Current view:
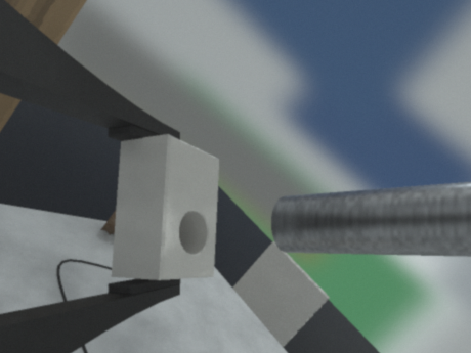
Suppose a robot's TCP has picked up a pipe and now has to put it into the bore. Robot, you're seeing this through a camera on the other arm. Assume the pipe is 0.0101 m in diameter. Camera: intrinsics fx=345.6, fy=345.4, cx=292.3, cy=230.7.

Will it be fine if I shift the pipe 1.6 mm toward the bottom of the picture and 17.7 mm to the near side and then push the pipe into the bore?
Not yet. That move goes the wrong way. Swing the pipe's rear end 8° to the far side, pivoting on its tip. Shift the pipe 1.6 mm toward the bottom of the picture and 17.7 mm to the far side. Then guide it straight in.
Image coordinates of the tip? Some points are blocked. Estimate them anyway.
(287, 224)
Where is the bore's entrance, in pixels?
(194, 232)
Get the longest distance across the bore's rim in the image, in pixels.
43
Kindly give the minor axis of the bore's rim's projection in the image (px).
28
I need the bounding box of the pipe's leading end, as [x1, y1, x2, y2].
[271, 196, 300, 252]
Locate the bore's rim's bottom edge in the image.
(195, 254)
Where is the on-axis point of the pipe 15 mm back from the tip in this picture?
(368, 222)
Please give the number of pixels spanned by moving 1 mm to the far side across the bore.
2.5
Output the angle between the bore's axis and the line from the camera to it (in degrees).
51
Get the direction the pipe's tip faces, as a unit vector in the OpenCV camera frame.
[-0.86, 0.01, 0.51]
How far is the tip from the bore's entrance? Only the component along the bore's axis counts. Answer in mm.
34.4 mm
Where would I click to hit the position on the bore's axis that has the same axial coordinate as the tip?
(318, 232)
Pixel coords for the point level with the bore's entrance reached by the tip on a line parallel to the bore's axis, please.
(141, 226)
